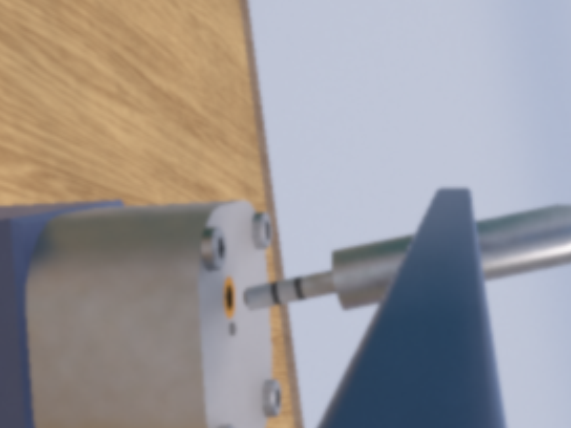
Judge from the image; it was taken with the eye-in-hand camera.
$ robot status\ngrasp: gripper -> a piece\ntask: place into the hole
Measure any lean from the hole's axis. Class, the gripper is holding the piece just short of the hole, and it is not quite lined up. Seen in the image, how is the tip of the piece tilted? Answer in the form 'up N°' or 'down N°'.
down 9°
